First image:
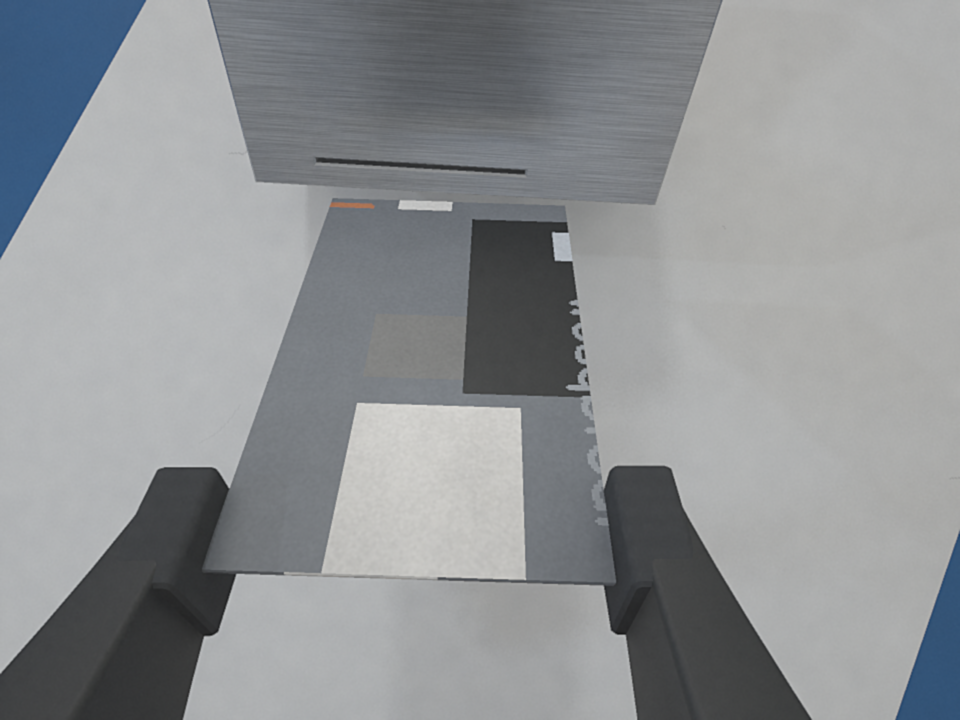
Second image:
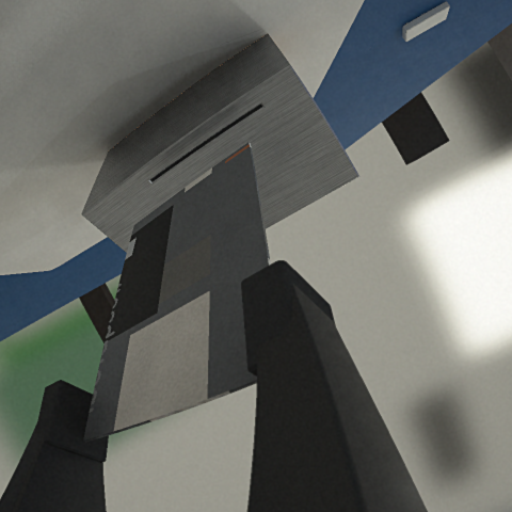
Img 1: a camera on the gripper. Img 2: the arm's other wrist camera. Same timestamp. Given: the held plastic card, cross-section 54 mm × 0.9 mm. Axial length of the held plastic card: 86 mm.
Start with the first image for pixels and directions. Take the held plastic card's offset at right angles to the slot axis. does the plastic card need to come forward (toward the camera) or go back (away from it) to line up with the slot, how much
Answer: back, 3 mm
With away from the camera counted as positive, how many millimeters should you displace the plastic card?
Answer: 3 mm
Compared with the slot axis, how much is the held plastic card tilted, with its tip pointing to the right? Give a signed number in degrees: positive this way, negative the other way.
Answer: 0
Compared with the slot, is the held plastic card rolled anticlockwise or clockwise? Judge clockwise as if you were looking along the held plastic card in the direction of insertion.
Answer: Anticlockwise
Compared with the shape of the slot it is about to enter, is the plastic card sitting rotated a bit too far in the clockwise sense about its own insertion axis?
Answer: No
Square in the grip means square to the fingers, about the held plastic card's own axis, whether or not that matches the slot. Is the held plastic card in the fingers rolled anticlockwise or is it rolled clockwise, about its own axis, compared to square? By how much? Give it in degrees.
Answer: Clockwise, 1 degree
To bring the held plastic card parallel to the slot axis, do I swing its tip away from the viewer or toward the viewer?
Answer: Away
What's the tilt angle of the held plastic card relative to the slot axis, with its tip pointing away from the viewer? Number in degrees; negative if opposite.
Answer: -2
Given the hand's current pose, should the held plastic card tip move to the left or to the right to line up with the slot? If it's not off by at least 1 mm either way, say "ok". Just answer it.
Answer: Left
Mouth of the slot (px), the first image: (421, 167)
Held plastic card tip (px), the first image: (448, 203)
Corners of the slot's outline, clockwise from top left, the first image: (319, 158), (521, 170), (521, 175), (319, 163)
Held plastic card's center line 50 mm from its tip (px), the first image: (431, 367)
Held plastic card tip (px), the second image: (187, 186)
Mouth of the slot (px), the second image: (203, 144)
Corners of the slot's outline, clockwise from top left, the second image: (151, 179), (258, 105), (260, 108), (153, 181)
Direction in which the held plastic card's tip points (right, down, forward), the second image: [0.02, -0.66, 0.75]
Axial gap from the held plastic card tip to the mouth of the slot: 20 mm
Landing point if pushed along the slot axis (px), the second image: (190, 159)
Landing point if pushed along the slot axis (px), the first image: (452, 162)
